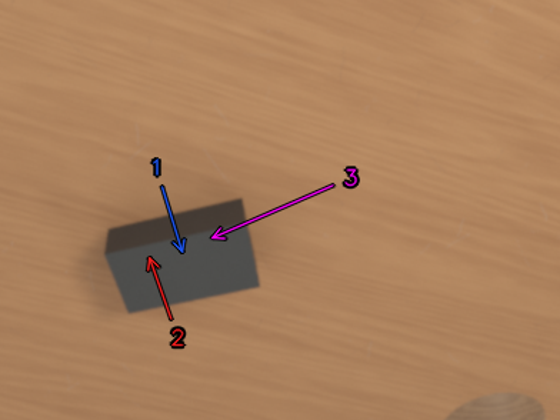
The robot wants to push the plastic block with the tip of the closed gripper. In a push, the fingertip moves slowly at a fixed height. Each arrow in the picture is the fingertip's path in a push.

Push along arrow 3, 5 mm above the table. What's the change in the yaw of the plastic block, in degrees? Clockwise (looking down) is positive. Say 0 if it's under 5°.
0
